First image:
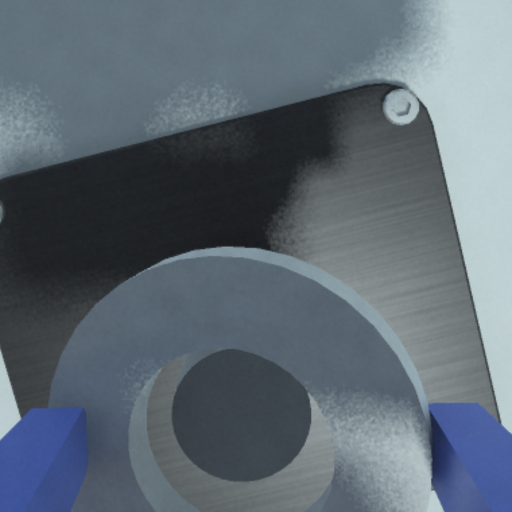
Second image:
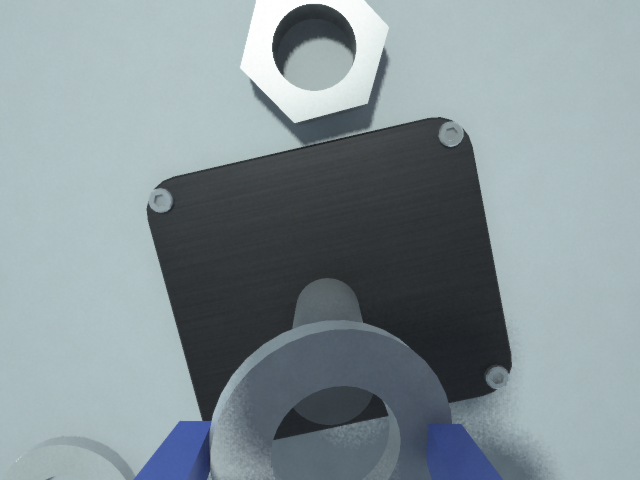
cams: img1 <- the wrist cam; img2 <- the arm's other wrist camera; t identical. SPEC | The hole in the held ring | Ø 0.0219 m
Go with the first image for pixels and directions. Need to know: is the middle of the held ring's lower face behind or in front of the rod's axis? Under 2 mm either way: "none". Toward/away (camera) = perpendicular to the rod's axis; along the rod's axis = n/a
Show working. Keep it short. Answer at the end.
The first image: leading end at [240, 430], rod at [241, 415]
The second image: leading end at [329, 434], rod at [329, 381]
Let g be the gap along the axis, d the offset away from the first image's camera, and s the offset to the right in the first image
s ≈ 0.0 mm
In the first image it looks 1.6 mm out along the axis: 0.38 g + 0.92 d = 1.6
In the second image it looks 8.8 mm out along the axis: 0.38 g - 0.92 d - 0.07 s = 8.8
Solving: g = 13.7 mm, d = -3.9 mm
=> in front

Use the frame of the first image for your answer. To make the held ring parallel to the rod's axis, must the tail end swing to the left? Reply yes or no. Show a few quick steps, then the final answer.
Leading end at [240, 430]
10 mm back along its center line: [215, 472]
If it were straight, that would be at [239, 473]
The difference has a component of 24.4 px to the left
At about 10.33 px/mm, that's 24.4 / 10.33 = 2.4 mm
Its tail end leans asin(2.4 / 10) = 14° that way, so its leading end points to the right
=> no

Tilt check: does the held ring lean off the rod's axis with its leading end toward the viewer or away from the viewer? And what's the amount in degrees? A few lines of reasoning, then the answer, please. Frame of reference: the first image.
Leading end at [240, 430]
10 mm back along its center line: [215, 472]
If it were straight, that would be at [239, 473]
The difference has a component of 0.9 px away from the viewer
At about 9.84 px/mm, that's 0.9 / 9.84 = 0.1 mm
Its tail end leans asin(0.1 / 10) = 1° that way, so its leading end points toward the viewer
=> 1° toward
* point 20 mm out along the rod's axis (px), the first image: [239, 492]
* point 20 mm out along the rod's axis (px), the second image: [330, 430]
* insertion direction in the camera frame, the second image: [0.01, -0.15, 0.99]
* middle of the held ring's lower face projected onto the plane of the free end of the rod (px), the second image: [328, 401]
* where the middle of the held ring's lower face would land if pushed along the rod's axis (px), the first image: [241, 385]
